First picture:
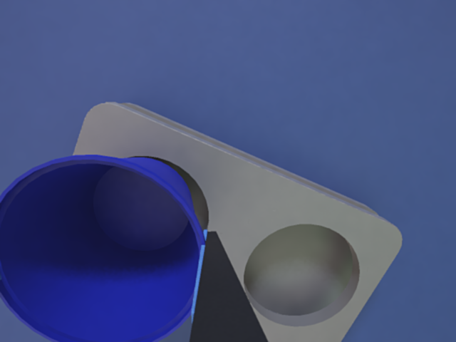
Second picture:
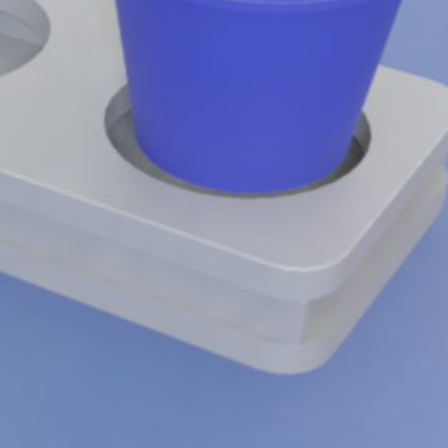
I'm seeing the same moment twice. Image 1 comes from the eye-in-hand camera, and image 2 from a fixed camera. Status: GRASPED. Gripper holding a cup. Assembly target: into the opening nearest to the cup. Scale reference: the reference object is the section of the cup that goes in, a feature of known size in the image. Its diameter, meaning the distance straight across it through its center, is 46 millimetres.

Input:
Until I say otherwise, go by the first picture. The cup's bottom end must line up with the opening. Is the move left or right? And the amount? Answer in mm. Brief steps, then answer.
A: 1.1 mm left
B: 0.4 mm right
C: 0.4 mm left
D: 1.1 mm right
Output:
Leading end at [142, 206], opening at [146, 217]
Gap along the axis ≈ 1.2 mm
Pushed straight in, it lands at [143, 205]
Its miss has a component of 2.3 px left
Scale that way ≈ 2.15 px/mm
Offset = 2.3 / 2.15 = 1.1 mm
=> D
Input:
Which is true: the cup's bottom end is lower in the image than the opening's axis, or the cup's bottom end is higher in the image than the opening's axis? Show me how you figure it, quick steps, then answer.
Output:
Leading end at [142, 206], opening at [146, 217]
Gap along the axis ≈ 1.2 mm
Pushed straight in, it lands at [143, 205]
Its miss has a component of 11.6 px up in the image
Scale that way ≈ 2.01 px/mm
Offset = 11.6 / 2.01 = 5.8 mm
=> higher
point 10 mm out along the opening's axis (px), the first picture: [140, 226]
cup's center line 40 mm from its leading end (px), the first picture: [107, 251]
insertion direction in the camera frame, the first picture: [-0.02, -0.24, 0.97]
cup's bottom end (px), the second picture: [241, 133]
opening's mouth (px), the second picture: [236, 123]
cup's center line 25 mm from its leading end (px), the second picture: [251, 28]
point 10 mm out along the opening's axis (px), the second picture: [240, 83]
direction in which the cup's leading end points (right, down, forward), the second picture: [0.00, 0.76, 0.65]
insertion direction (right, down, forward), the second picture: [-0.01, 0.76, 0.65]
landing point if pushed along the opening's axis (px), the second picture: [240, 138]
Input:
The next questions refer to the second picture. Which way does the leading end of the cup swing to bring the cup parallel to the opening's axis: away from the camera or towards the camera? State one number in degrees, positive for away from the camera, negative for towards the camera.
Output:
0
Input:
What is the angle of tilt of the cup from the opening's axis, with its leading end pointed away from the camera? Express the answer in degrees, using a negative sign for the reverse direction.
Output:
0
